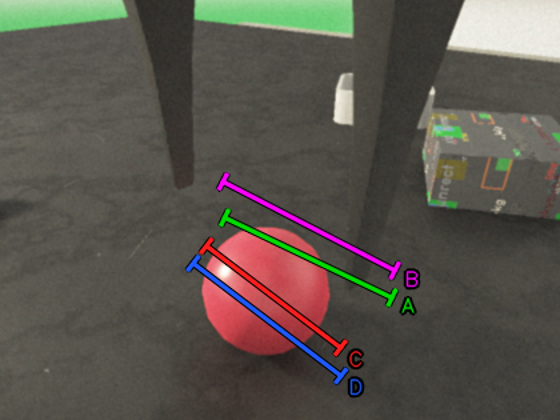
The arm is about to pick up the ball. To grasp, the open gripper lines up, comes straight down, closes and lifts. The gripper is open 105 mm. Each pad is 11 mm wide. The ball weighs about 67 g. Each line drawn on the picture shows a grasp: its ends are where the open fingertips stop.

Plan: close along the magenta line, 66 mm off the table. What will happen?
The fingers miss it, and close on air.
